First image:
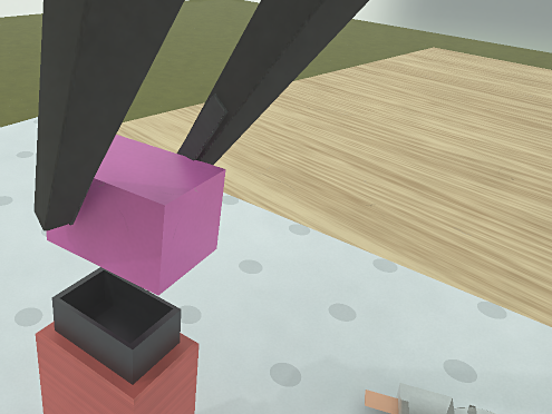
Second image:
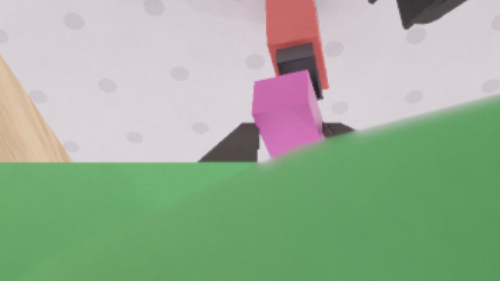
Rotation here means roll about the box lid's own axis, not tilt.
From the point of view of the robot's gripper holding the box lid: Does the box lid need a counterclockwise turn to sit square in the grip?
No
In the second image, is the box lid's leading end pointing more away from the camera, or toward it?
Away
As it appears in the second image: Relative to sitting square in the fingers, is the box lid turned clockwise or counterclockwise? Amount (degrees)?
18° counterclockwise
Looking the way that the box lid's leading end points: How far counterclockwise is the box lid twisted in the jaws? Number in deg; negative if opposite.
+18
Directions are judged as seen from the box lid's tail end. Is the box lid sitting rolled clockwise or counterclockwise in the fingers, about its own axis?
Counterclockwise
